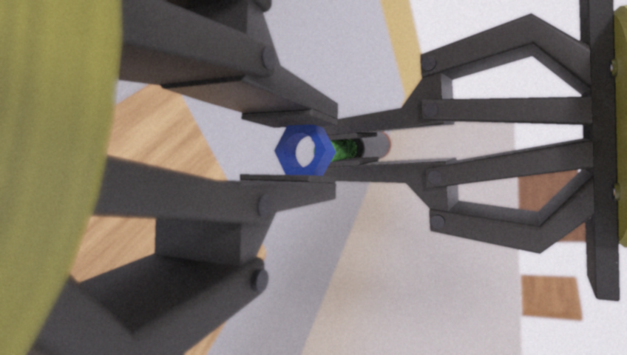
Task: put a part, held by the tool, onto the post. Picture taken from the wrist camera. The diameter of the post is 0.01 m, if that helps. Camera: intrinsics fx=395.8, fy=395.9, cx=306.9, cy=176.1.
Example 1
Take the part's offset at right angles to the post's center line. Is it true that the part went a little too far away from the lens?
No
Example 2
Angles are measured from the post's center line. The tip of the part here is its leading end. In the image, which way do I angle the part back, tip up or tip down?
Tip up
